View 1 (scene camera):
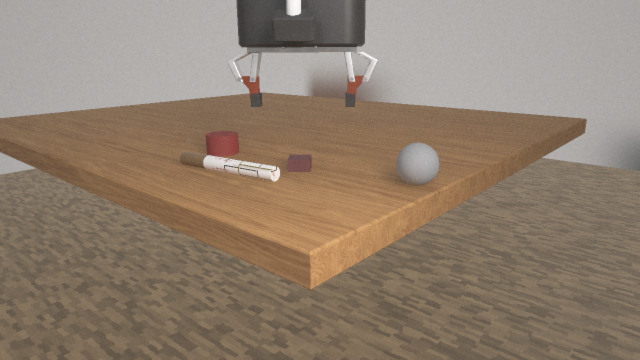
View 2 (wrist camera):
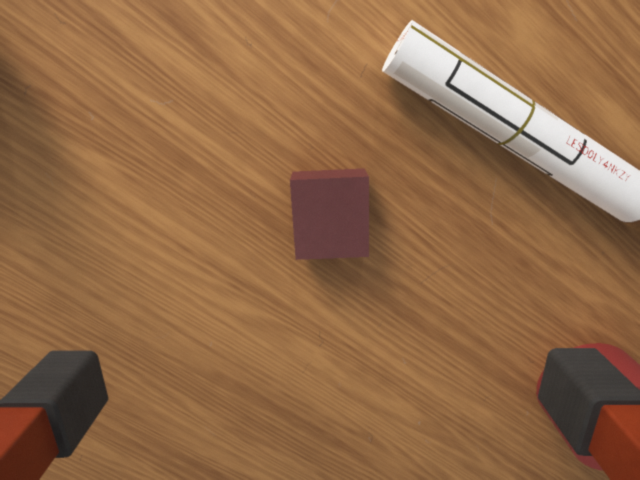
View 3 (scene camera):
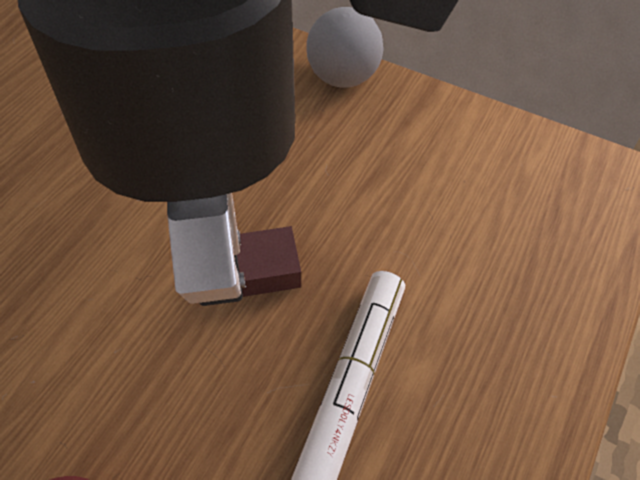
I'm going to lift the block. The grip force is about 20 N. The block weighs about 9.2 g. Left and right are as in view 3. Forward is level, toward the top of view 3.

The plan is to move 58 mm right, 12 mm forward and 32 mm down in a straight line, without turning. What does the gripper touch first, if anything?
Nothing
